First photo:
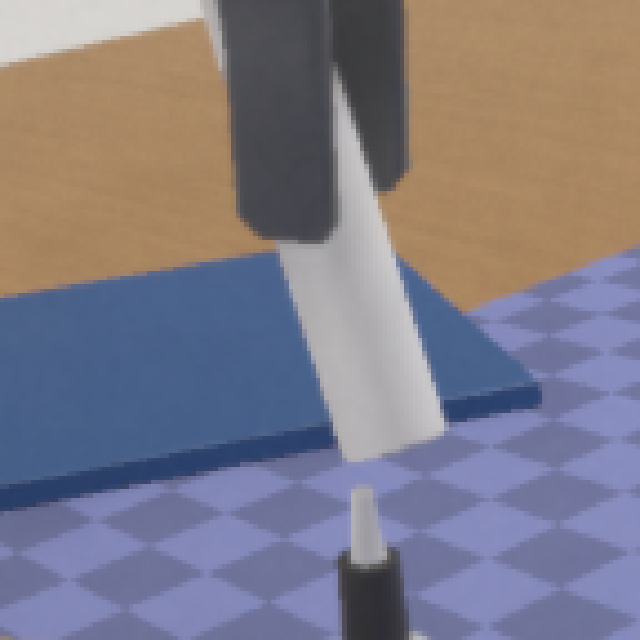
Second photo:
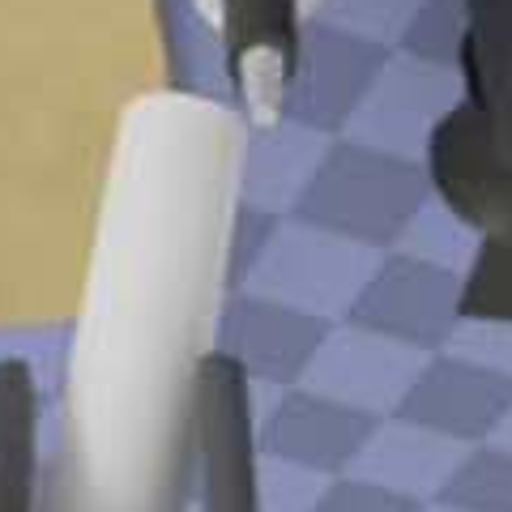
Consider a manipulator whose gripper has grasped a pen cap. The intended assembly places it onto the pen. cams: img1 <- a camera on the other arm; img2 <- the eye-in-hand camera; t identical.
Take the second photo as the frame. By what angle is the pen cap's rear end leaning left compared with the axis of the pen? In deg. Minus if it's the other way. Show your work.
Leading end at (184, 123)
30 mm back along its center line: (118, 481)
If it were straight, that would be at (182, 419)
The difference has a component of 70.8 px left
At about 14.46 px/mm, that's 70.8 / 14.46 = 4.9 mm
Its rear end leans asin(4.9 / 30) = 9° that way, so its leading end points right
Answer: 9
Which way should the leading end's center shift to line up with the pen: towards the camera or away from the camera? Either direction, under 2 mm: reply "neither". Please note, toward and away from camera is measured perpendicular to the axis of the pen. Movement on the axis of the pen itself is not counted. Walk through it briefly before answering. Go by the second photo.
The second photo: leading end at (184, 123), pen at (264, 116)
The first photo: leading end at (396, 447), pen at (361, 491)
Let g be the gap along the axis, d the offset away from the second photo's camera, and s the offset to the right in the second photo
s ≈ -6.4 mm
In the second photo it looks 0.3 mm out along the axis: 0.65 g + 0.76 d + 0.03 s = 0.3
In the first photo it looks 3.7 mm across the axis (right is positive): -0.89 d - 0.45 s = 3.7
Solving: g = 1.8 mm, d = -0.9 mm
Answer: neither
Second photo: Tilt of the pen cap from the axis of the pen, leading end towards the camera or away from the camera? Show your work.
If it were straight, the pen cap would be seen about 41° from end-on
It's seen about 60° from end-on
Its rear end leans 60 - 41 = 19° away from the camera, so its leading end points towards the camera
Answer: Towards
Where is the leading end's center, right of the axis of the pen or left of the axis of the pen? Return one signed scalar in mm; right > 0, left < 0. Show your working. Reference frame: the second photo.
Leading end at (184, 123), pen at (264, 116)
Gap along the axis ≈ 1.8 mm
Pushed straight on, it lands at (184, 109)
Its miss has a component of 79.4 px left
Scale that way ≈ 12.31 px/mm
Offset = 79.4 / 12.31 = 6.5 mm
Answer: -6.5
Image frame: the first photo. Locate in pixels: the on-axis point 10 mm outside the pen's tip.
(351, 390)
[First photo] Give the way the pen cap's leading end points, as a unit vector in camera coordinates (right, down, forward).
[0.30, 0.94, 0.16]
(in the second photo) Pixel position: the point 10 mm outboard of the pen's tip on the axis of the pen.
(268, 201)
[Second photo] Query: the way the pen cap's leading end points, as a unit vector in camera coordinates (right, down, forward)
[0.19, -0.84, 0.50]
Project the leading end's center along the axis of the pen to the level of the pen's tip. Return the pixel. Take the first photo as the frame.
(398, 464)
